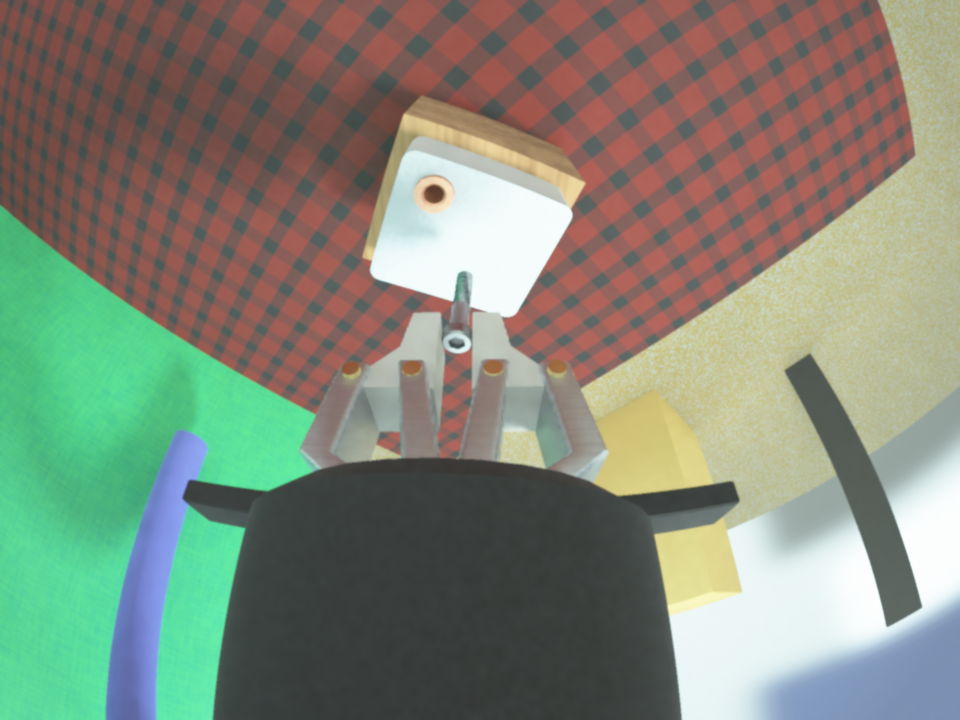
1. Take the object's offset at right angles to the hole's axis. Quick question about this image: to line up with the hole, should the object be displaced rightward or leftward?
It should be displaced leftward.

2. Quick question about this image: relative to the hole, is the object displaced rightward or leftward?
It's displaced rightward.

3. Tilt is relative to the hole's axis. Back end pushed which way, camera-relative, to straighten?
Toward the camera.

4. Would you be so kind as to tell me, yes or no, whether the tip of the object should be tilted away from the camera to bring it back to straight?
Yes

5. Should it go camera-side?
Yes.

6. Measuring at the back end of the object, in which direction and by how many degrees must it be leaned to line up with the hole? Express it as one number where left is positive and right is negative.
-3°

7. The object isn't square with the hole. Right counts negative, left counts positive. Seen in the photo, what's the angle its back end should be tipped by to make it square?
-3°
